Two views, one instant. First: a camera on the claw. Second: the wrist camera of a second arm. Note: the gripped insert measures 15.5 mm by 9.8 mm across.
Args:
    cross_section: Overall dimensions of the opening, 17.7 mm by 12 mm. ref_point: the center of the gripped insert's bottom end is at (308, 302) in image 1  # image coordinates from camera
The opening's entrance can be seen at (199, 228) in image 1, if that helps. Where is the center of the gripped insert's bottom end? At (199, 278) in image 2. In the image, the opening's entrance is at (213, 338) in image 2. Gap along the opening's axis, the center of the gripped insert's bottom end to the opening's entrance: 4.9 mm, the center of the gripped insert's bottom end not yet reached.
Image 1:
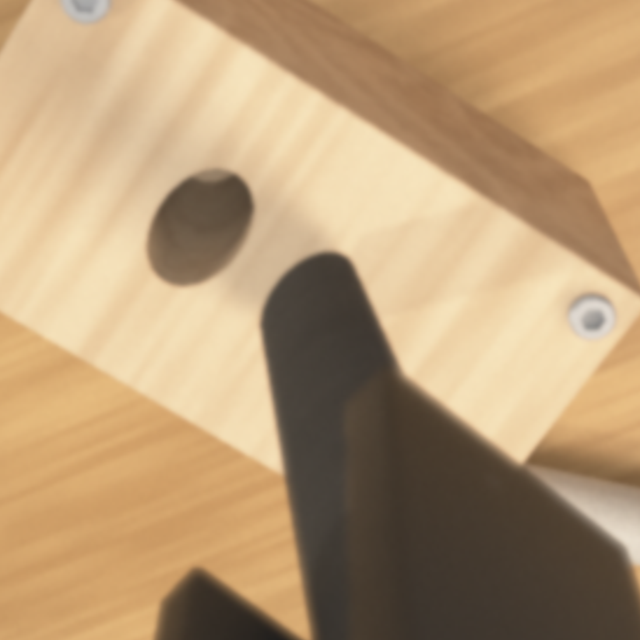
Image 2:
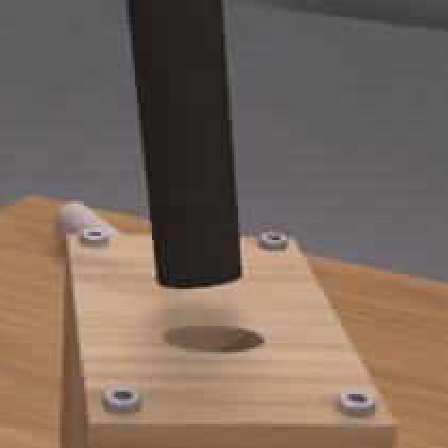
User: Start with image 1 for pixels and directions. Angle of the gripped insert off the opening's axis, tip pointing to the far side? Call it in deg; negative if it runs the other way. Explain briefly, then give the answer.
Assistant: Tip at (308, 302)
30 mm back along its center line: (330, 375)
If it were straight, that would be at (303, 412)
The difference has a component of 37.9 px to the near side
At about 8.38 px/mm, that's 37.9 / 8.38 = 4.5 mm
Its rear end leans asin(4.5 / 30) = 9° that way, so its tip points to the far side
Answer: 9

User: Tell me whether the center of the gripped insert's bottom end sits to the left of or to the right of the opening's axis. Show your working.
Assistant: Tip at (308, 302), opening at (199, 228)
Gap along the axis ≈ 4.9 mm
Pushed straight in, it lands at (309, 288)
Its miss has a component of 116.2 px right
Scale that way ≈ 7.76 px/mm
Offset = 116.2 / 7.76 = 15.0 mm
Answer: right

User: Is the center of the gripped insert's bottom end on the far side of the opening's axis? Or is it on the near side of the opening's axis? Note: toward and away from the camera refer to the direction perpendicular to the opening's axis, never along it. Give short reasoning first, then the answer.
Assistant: Image 1: tip at (308, 302), opening at (199, 228)
Image 2: tip at (199, 278), opening at (213, 338)
Let g be the gap along the axis, d the offset away from image 1's camera, and s the offset to the right in image 1
s ≈ 15.0 mm
In image 1 it looks 6.0 mm out along the axis: 0.36 g + 0.93 d - 0.1 s = 6.0
In image 2 it looks 10.6 mm out along the axis: 0.92 g + 0.22 d + 0.32 s = 10.6
Solving: g = 4.8 mm, d = 6.2 mm
Answer: far side

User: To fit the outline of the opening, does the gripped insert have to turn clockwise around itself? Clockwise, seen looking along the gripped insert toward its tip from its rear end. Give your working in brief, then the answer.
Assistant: Across its tip, its midline runs from (270, 348) to (347, 257)
Matched to the opening, that would run from (276, 352) to (341, 253)
So it's rolled about 7° clockwise
Answer: no

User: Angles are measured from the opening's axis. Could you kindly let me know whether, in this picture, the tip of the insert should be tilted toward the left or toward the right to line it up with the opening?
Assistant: The tip should be tilted toward the right.

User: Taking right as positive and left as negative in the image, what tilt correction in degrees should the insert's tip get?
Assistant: 4°
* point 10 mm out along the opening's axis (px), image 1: (193, 257)
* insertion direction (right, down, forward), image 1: [0.00, -0.32, 0.95]
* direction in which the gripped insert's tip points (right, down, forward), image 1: [-0.10, -0.19, 0.98]
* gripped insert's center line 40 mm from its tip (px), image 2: (179, 53)
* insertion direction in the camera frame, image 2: [-0.04, 0.86, 0.51]
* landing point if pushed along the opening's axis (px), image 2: (197, 303)

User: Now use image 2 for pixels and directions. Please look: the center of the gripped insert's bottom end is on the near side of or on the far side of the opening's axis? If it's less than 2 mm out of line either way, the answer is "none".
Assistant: far side

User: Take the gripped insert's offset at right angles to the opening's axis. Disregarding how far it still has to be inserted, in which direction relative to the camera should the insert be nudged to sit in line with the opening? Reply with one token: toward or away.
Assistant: toward
